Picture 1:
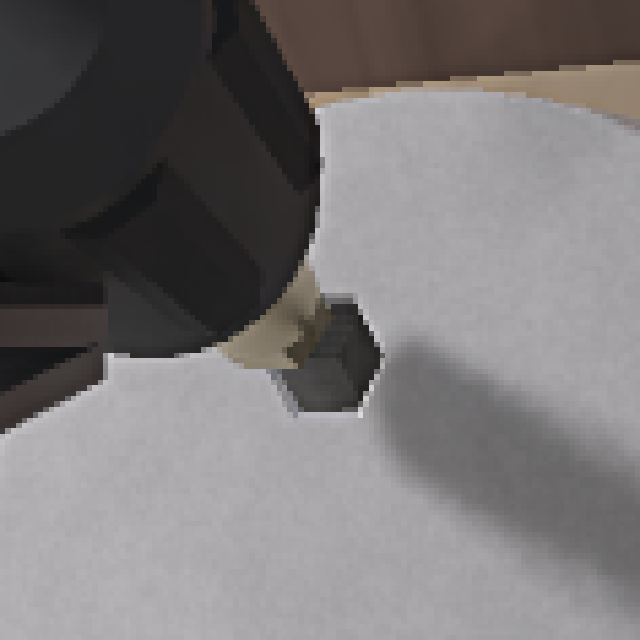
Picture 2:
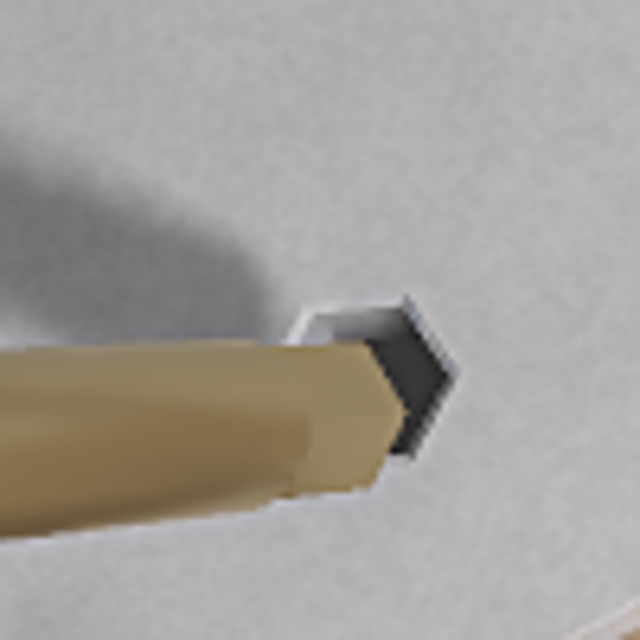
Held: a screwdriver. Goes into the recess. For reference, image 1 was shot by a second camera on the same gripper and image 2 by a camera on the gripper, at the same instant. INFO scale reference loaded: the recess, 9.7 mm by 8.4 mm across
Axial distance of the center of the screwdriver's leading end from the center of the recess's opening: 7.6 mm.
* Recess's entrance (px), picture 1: (323, 357)
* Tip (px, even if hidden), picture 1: (273, 316)
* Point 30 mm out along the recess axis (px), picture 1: (91, 362)
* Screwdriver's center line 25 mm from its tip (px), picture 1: (215, 255)
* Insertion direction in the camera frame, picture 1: [0.53, 0.00, 0.85]
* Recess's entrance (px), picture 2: (358, 382)
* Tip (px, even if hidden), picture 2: (336, 418)
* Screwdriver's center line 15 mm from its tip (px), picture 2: (179, 431)
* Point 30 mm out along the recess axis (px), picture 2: (269, 286)
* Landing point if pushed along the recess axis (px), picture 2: (355, 436)
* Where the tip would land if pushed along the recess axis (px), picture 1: (325, 316)
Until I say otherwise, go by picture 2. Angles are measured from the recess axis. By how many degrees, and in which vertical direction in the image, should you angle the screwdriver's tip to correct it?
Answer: 8.3° down
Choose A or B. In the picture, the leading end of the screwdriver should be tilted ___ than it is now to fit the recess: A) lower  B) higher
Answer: A
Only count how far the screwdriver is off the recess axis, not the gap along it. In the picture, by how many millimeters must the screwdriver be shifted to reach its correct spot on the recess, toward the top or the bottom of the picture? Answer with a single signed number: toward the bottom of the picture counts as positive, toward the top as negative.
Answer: -3 mm
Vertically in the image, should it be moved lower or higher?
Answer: Higher
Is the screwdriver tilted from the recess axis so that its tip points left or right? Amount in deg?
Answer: 22.5 degrees right
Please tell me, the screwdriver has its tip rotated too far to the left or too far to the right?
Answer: Too far to the right.
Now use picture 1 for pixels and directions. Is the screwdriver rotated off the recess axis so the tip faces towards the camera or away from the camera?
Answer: Away
